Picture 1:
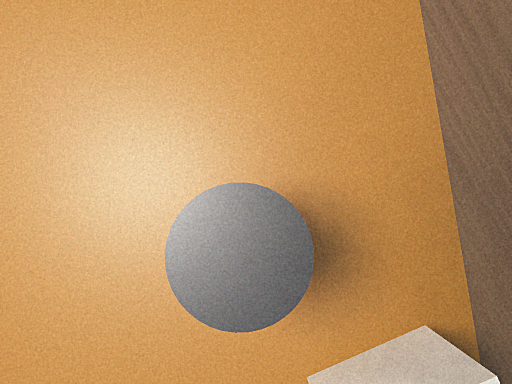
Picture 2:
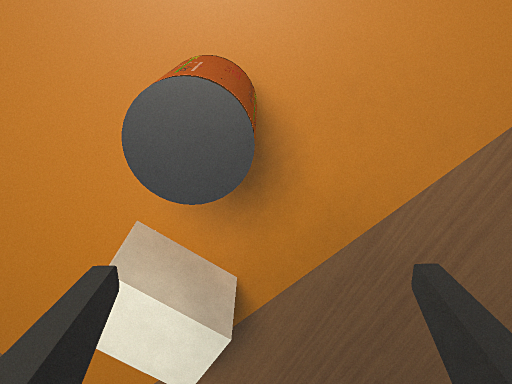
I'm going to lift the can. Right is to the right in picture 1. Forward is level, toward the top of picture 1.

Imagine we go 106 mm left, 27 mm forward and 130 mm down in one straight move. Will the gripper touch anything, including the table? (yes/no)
no
